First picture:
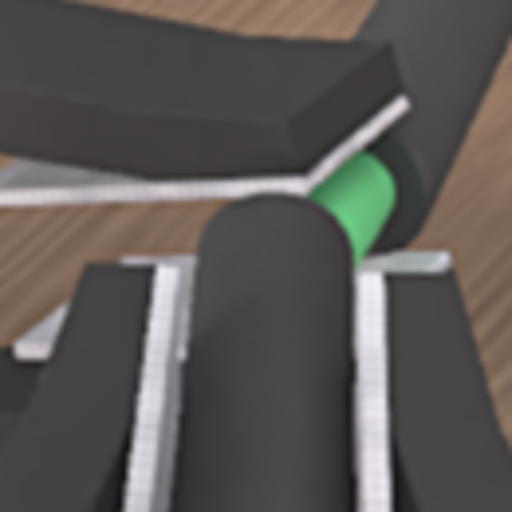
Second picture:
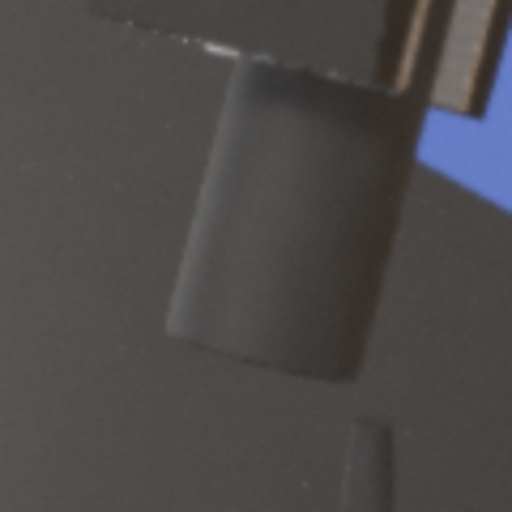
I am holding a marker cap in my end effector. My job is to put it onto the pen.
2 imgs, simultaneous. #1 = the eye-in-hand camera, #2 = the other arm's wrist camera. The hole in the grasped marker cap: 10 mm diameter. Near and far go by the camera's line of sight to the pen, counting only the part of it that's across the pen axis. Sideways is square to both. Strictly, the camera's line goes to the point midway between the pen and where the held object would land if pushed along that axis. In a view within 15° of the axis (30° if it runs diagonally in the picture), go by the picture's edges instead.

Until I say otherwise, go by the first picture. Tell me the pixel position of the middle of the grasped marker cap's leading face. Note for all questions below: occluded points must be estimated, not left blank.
x=275, y=256

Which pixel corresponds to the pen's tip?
x=273, y=325

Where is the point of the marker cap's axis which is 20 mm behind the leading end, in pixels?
x=267, y=413

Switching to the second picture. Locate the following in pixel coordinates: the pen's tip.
x=372, y=421

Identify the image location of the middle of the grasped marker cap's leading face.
x=261, y=356

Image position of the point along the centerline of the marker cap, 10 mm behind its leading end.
x=300, y=209

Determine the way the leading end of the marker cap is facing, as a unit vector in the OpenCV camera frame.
[-0.25, 0.97, -0.06]

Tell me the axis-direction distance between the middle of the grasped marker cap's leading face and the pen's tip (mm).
3

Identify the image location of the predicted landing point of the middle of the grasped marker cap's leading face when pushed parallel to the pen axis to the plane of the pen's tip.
x=259, y=399

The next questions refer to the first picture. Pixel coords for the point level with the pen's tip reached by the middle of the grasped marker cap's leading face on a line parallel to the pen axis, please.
x=284, y=240

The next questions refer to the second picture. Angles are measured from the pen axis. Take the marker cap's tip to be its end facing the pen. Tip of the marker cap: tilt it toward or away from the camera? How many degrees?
Away, 11°

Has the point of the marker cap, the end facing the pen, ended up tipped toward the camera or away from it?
Toward the camera

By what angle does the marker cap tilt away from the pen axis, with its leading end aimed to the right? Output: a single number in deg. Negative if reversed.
-12

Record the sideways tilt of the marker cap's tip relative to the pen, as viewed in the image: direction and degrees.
Left, 12°

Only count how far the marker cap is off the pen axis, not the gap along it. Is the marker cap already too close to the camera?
No

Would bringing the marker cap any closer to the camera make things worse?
No

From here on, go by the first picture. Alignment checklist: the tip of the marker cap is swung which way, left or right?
left

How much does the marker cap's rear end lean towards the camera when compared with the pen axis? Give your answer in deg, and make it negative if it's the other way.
-1
